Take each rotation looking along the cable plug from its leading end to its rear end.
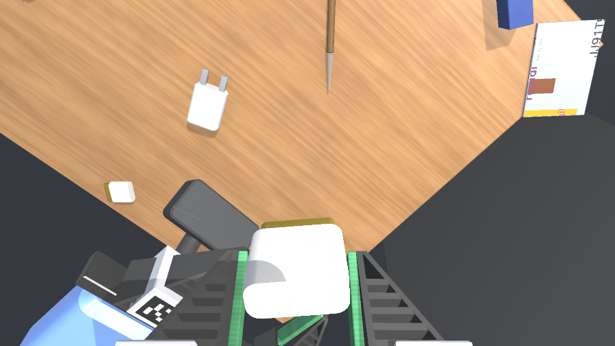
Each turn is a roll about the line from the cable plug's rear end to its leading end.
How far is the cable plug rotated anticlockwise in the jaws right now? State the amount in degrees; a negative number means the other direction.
-5.8
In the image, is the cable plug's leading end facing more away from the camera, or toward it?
Away
